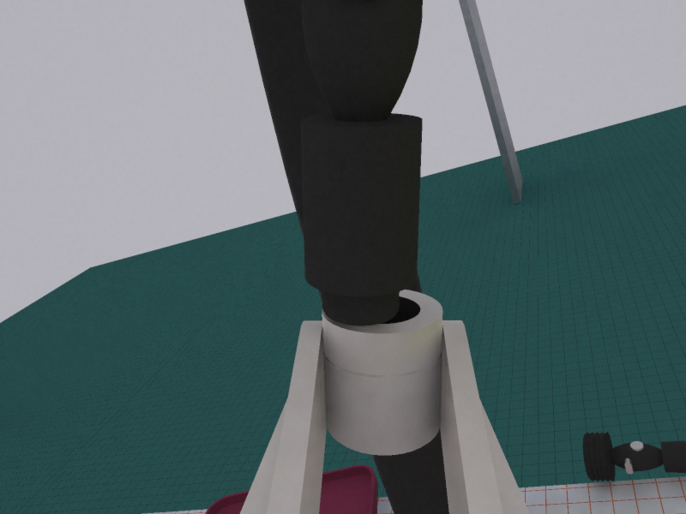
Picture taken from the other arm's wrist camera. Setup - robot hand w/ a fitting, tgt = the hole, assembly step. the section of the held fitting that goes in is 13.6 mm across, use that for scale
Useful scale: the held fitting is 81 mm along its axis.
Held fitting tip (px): [360, 310]
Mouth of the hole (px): [381, 308]
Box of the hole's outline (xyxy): [343, 295, 420, 323]
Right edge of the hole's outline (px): [420, 308]
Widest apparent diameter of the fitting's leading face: 72 px
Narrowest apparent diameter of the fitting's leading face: 30 px
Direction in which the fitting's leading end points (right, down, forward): [0.01, 0.94, 0.33]
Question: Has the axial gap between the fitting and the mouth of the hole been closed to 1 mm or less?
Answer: Yes
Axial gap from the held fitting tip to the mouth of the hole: 1 mm
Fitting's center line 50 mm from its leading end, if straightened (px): [354, 9]
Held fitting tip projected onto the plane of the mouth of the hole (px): [360, 314]
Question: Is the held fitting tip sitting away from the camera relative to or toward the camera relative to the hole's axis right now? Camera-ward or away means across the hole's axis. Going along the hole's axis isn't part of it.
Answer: Toward
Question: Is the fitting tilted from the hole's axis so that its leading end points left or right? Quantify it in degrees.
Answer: Left, 1°
